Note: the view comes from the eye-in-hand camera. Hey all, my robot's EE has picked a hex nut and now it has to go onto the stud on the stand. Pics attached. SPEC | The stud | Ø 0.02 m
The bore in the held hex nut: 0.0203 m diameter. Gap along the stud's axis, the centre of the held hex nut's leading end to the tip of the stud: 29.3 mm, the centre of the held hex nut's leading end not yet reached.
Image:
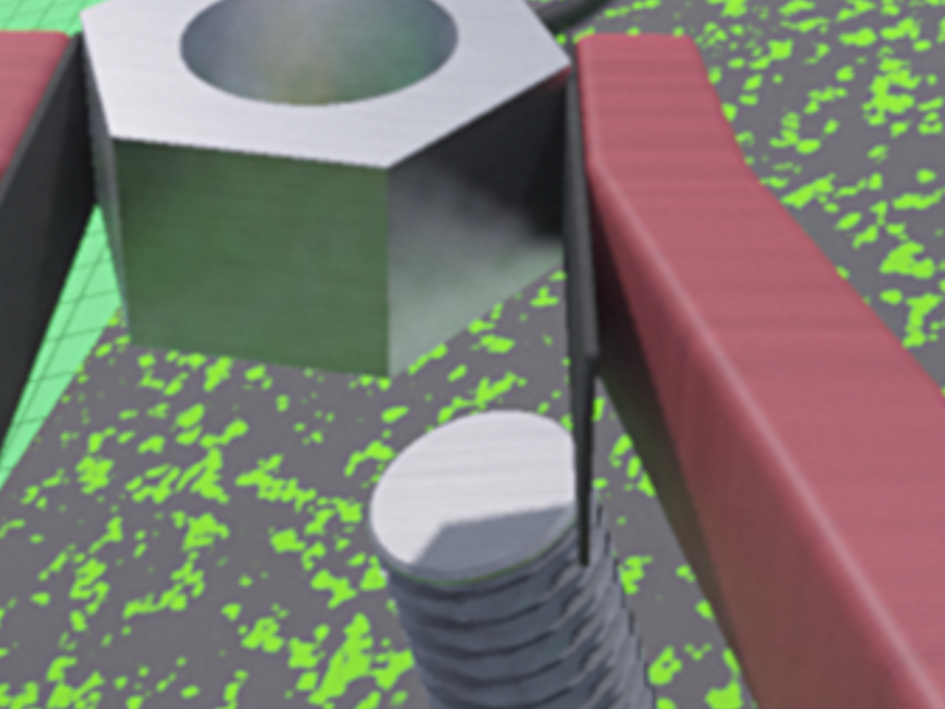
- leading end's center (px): x=326, y=234
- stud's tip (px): x=475, y=486
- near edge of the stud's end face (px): x=501, y=558
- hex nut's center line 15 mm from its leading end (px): x=320, y=60
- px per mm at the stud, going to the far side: 8.0
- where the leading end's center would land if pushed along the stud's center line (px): x=424, y=524
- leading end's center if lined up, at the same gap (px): x=383, y=198
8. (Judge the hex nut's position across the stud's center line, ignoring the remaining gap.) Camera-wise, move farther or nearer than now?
Farther
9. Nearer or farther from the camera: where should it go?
farther
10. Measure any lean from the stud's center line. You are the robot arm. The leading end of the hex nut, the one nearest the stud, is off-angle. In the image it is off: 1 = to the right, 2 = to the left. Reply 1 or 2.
2
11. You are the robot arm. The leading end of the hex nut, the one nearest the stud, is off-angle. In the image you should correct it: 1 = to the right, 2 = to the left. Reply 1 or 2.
1
